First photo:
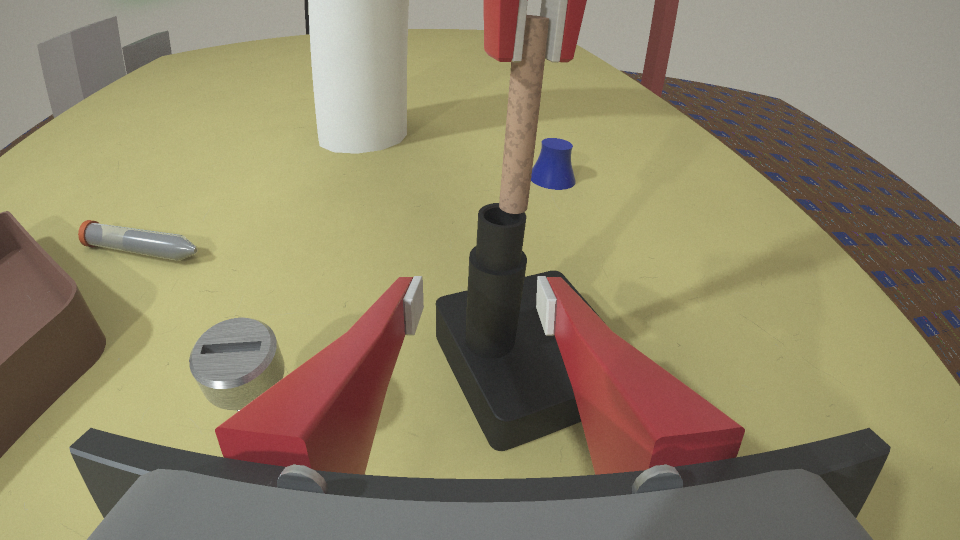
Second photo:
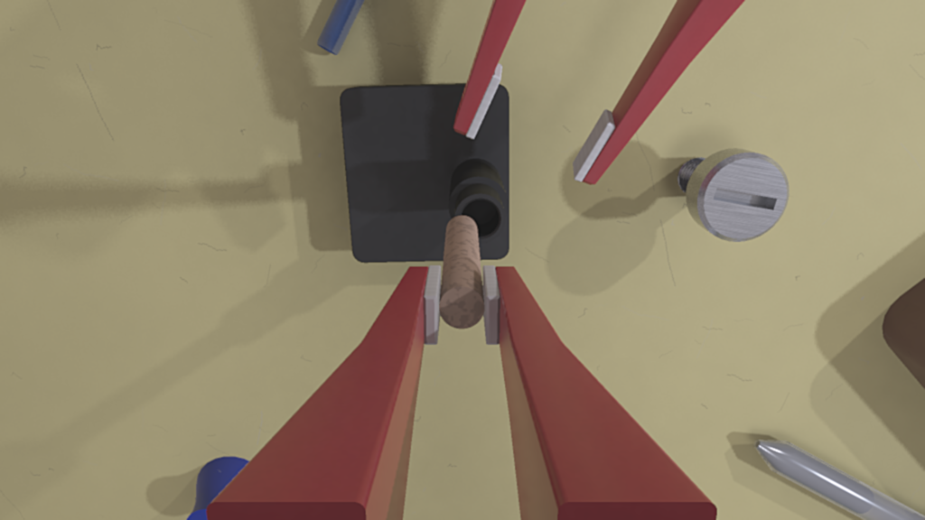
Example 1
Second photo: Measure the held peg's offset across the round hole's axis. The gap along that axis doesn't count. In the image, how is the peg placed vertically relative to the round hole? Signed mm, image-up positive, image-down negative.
-3 mm
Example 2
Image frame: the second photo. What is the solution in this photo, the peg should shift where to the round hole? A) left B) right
B
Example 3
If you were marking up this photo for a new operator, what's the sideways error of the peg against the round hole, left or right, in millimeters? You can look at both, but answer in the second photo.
Left, 5 mm
